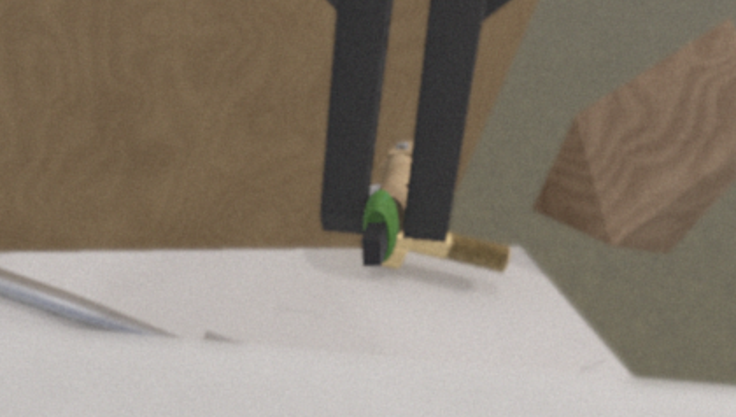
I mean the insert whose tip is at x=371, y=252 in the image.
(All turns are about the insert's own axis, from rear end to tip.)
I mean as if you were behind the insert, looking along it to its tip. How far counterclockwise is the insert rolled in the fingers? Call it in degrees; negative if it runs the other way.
-9
